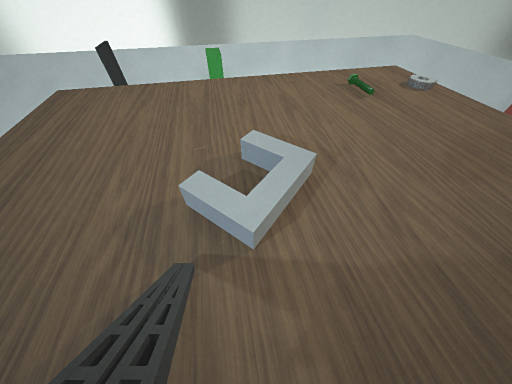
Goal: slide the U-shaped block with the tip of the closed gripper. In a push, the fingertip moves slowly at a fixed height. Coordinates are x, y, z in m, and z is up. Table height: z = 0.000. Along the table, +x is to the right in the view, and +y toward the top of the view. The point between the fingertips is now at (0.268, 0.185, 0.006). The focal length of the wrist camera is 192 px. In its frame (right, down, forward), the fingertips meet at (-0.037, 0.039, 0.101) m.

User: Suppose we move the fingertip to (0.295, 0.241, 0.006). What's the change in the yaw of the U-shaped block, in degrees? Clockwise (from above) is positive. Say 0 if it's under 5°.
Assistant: 8

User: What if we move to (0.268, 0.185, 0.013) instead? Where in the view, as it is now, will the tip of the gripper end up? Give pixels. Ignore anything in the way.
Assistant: (181, 260)

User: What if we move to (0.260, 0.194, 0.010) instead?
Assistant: (172, 246)
